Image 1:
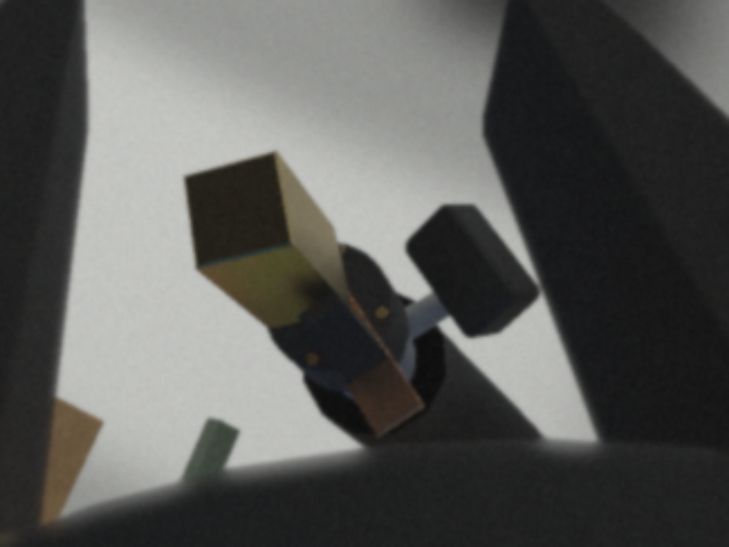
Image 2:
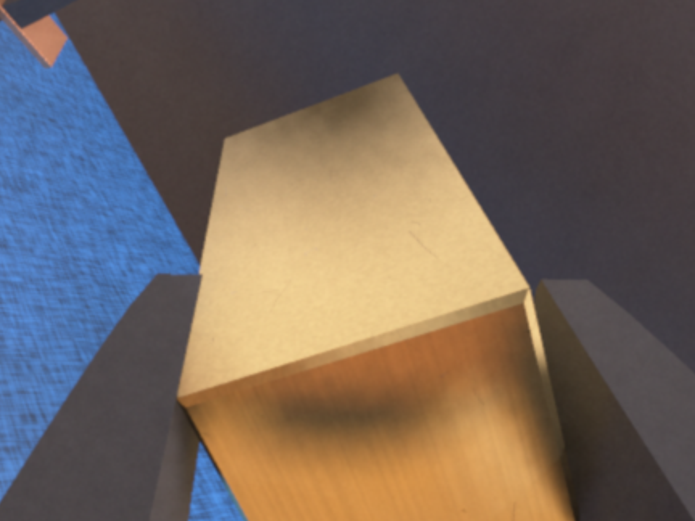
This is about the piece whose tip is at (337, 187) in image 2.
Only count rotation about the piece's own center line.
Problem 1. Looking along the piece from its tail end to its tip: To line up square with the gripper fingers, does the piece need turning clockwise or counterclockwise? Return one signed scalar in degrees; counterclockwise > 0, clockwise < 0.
-21
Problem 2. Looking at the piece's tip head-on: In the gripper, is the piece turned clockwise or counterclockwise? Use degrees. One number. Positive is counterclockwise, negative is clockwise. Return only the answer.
-21
